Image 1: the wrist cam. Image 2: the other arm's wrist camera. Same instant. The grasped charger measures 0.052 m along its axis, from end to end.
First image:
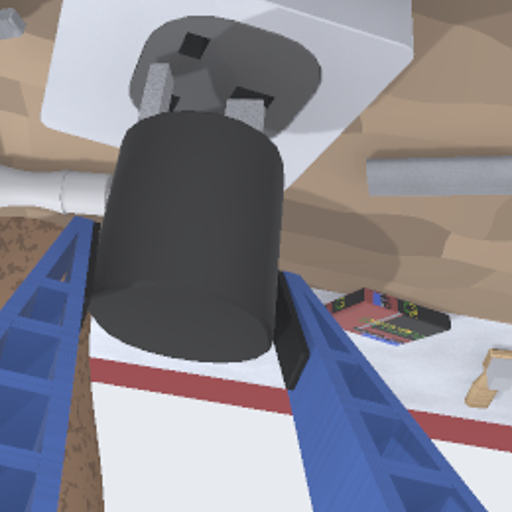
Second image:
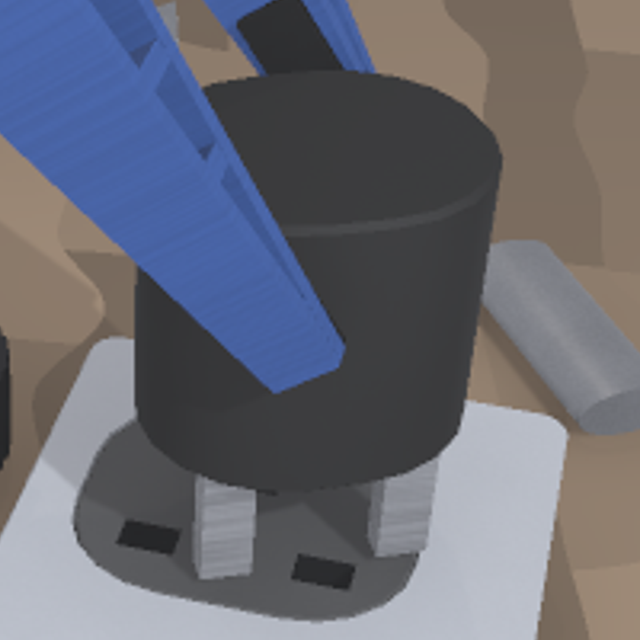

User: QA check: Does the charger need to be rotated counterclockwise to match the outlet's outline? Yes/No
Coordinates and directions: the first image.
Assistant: No

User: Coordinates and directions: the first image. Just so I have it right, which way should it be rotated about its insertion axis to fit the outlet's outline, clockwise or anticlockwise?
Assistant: Clockwise

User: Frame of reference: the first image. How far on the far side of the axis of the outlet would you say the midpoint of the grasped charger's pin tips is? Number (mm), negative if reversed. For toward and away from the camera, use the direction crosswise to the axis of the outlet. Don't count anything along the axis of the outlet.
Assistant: +4.6

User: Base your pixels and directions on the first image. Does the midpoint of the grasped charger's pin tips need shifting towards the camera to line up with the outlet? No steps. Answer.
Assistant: Yes
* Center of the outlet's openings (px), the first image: (220, 88)
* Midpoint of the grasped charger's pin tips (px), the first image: (212, 103)
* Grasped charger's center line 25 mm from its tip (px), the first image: (198, 200)
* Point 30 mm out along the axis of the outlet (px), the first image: (202, 210)
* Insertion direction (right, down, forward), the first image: [0.17, -0.82, 0.55]
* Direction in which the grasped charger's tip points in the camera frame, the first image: [0.17, -0.80, 0.57]
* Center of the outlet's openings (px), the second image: (251, 506)
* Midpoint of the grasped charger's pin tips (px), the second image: (289, 507)
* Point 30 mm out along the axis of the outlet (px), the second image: (271, 310)
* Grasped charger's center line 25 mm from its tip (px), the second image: (303, 345)
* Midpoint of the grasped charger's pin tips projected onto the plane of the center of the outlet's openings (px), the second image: (288, 513)
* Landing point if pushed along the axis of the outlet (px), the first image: (213, 99)
